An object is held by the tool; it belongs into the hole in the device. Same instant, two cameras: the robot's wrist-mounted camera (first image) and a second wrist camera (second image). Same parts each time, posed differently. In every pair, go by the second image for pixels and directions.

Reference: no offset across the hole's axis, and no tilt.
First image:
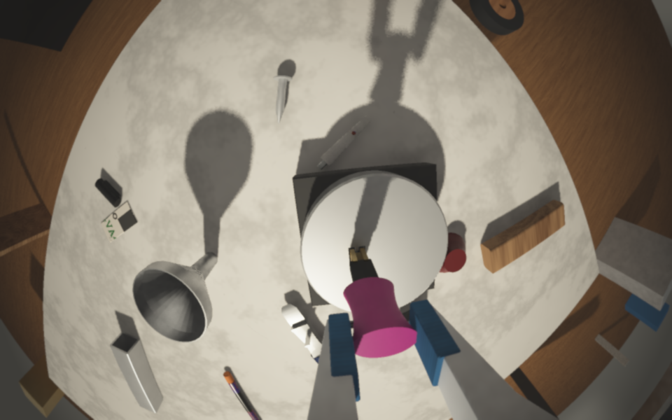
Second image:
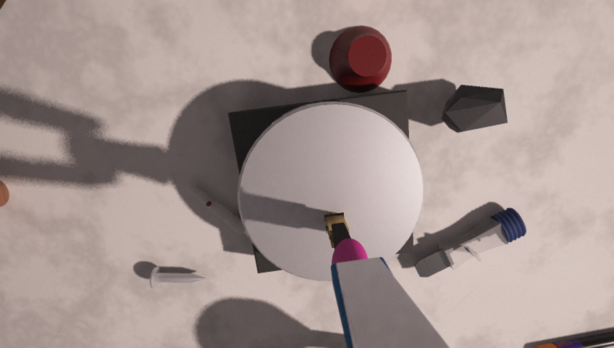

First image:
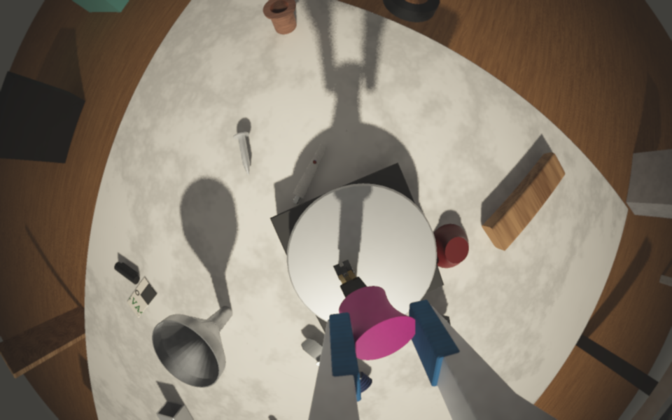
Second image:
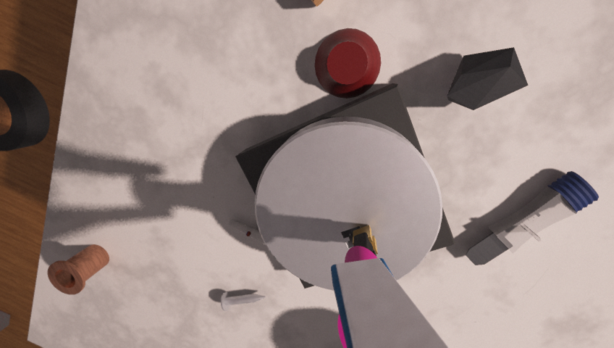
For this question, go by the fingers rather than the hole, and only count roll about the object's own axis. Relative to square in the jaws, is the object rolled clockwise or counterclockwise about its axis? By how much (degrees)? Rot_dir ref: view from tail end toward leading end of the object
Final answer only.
counterclockwise, 18°

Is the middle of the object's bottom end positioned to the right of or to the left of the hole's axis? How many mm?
right, 5.5 mm

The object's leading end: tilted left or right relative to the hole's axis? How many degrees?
right, 2°

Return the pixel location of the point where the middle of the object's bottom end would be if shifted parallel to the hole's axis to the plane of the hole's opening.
x=364, y=234

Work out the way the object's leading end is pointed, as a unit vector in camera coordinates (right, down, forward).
[0.17, -0.16, 0.97]

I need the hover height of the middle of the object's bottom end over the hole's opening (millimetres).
1.2 mm

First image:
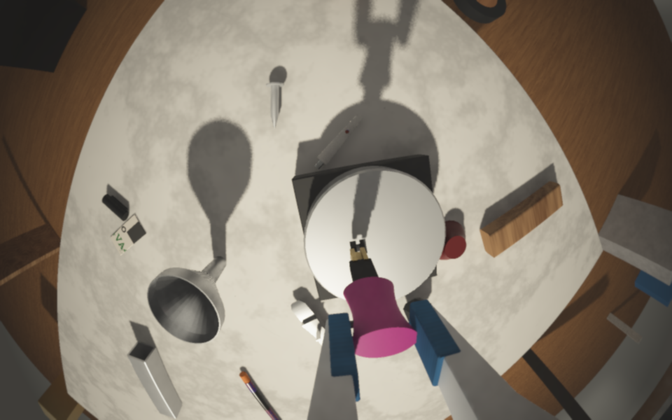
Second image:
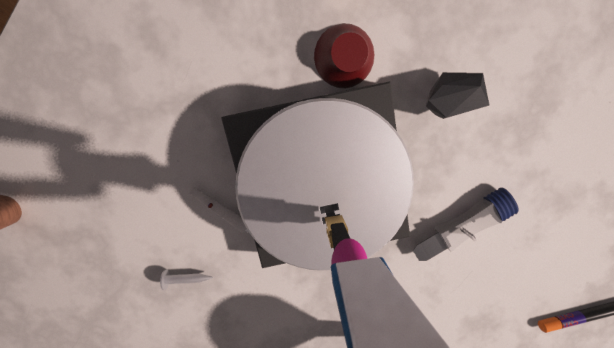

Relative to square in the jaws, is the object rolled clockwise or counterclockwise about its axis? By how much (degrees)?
0°

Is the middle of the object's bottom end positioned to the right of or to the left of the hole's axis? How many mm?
right, 0.1 mm

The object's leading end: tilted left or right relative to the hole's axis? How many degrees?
0°

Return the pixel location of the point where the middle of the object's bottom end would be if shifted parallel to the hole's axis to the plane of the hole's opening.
x=331, y=217

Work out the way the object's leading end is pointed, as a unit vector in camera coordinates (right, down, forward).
[-0.06, -0.24, 0.97]

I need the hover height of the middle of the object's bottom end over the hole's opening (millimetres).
9.0 mm
